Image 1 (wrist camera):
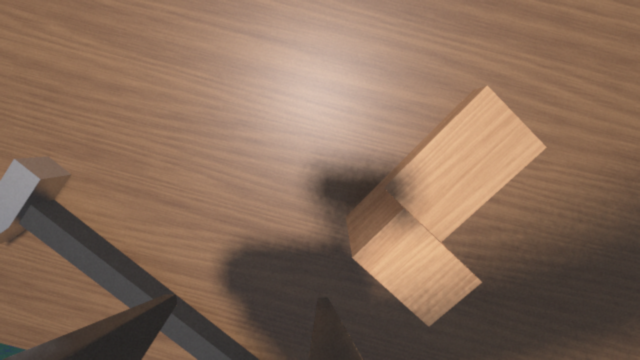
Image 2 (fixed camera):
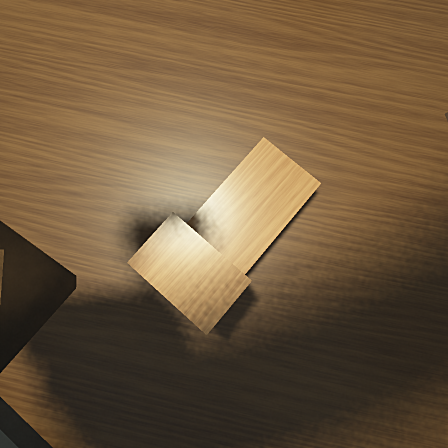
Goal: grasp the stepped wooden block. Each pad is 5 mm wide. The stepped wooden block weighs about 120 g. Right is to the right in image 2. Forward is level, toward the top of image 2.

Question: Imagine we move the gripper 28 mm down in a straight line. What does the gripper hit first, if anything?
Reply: Nothing
